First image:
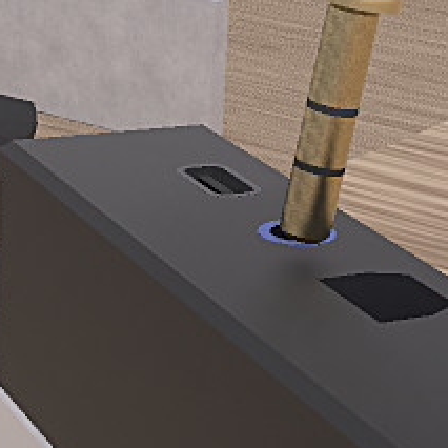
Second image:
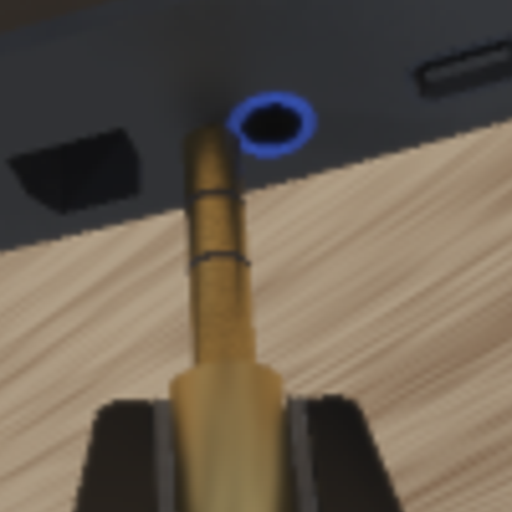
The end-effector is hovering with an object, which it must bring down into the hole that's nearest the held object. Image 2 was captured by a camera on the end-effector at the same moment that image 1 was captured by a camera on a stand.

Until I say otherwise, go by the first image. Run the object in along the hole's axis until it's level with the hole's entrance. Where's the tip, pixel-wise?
(302, 251)
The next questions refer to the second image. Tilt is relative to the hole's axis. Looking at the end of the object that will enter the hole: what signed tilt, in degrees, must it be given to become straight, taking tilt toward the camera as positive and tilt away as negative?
-9°
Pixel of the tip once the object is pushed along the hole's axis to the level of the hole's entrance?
(209, 124)
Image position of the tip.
(210, 135)
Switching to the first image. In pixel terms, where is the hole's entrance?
(296, 232)
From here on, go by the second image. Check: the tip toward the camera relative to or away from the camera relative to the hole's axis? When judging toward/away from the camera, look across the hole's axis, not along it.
Toward
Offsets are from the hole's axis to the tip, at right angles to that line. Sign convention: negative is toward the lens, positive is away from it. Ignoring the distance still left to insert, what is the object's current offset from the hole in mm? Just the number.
-1
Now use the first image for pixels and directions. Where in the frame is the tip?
(303, 237)
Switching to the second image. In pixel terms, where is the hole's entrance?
(271, 125)
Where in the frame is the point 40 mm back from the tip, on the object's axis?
(231, 481)
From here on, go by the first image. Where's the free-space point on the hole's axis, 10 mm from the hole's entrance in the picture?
(301, 157)
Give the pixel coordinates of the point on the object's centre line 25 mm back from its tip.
(346, 41)
